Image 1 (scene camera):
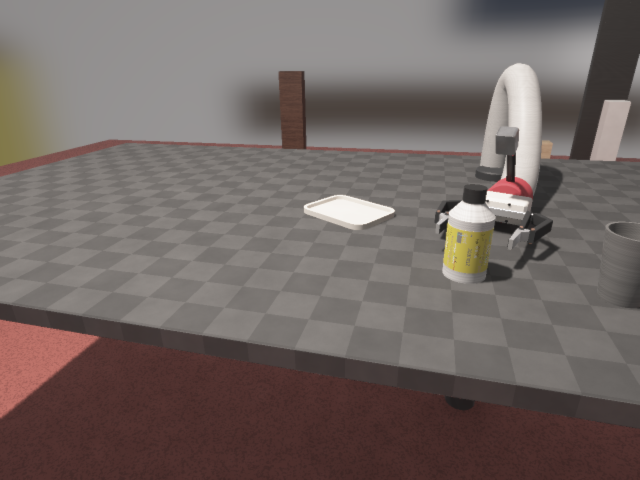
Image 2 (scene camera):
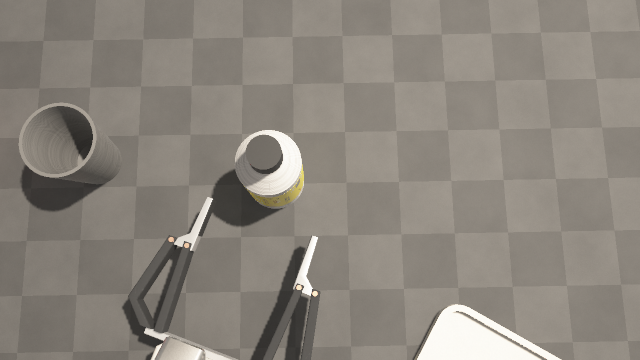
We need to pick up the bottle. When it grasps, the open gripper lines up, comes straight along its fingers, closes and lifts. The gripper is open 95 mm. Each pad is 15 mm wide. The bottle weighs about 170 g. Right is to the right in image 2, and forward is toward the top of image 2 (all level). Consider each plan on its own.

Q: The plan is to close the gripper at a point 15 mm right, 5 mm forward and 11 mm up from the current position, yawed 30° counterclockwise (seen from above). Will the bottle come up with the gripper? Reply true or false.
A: false

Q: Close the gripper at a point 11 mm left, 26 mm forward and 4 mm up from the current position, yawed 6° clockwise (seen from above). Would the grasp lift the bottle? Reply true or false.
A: false

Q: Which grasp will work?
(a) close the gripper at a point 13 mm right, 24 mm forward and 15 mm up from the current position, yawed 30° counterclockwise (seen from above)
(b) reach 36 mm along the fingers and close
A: (b)

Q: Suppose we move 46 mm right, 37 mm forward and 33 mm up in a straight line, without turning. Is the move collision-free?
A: No

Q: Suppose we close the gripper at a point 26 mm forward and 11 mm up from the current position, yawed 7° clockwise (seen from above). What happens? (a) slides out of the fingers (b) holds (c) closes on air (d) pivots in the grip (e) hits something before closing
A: a

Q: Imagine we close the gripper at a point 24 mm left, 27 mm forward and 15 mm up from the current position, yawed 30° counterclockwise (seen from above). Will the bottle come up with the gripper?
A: No.

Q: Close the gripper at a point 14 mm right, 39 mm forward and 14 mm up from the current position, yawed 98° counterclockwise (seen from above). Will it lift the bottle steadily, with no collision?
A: Yes

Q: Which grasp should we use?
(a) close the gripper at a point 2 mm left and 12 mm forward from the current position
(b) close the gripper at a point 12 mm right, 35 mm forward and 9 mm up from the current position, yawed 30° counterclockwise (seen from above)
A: (b)
